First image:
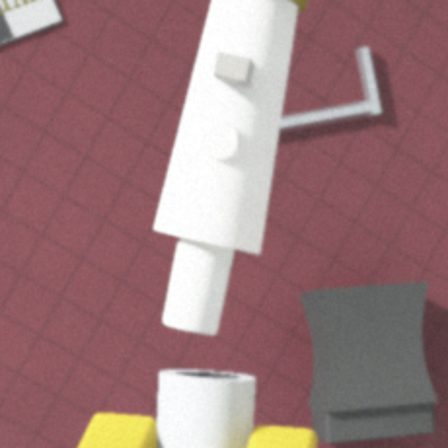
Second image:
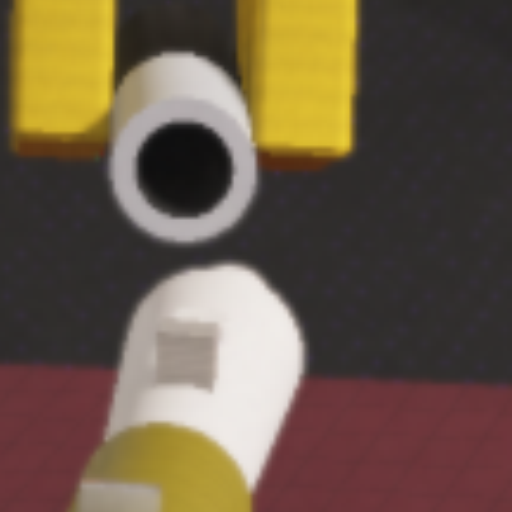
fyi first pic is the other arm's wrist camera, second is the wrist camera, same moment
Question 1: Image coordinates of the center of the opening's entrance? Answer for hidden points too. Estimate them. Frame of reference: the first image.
x=208, y=375

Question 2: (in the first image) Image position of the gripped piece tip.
x=189, y=328

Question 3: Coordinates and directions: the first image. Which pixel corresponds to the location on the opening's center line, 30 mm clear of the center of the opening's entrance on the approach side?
x=223, y=53

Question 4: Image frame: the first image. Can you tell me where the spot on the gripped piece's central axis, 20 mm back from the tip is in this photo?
x=229, y=132

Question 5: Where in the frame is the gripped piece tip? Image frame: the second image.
x=229, y=307

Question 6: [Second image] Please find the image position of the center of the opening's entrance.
x=184, y=170

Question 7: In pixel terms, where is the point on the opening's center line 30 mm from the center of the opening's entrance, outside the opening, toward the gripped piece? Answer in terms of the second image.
x=203, y=334

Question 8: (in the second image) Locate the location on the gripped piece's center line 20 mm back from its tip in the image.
x=193, y=419

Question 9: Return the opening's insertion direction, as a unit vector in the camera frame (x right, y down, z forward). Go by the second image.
[-0.09, -0.55, 0.83]

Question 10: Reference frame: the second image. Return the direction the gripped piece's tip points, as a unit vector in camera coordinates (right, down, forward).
[0.06, -0.54, 0.84]

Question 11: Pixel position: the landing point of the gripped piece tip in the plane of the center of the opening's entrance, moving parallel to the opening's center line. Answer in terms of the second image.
x=226, y=286

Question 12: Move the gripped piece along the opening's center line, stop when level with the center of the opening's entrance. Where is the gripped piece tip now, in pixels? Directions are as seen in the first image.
x=188, y=367

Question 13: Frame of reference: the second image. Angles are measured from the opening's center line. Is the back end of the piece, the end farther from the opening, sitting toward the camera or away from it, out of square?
Toward the camera

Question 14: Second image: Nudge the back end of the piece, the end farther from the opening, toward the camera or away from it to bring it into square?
Away from it

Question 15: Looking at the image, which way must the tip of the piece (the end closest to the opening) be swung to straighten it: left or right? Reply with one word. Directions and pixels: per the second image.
left

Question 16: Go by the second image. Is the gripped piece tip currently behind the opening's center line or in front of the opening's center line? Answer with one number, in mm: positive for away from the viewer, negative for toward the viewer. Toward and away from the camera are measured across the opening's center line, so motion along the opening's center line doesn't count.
8.0

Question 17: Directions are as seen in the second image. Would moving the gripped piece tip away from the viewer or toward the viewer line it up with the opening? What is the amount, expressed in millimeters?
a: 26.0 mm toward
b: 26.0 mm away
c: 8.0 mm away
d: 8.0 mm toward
d

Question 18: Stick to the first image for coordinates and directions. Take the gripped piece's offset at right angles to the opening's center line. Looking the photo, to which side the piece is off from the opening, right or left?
Left

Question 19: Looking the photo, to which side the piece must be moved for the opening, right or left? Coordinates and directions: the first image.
Right

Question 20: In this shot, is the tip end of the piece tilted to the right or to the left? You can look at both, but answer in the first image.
It's tilted to the left.

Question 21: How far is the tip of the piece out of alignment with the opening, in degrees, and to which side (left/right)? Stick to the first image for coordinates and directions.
9 degrees, left

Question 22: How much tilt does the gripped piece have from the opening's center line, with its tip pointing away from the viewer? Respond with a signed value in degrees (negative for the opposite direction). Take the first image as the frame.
1
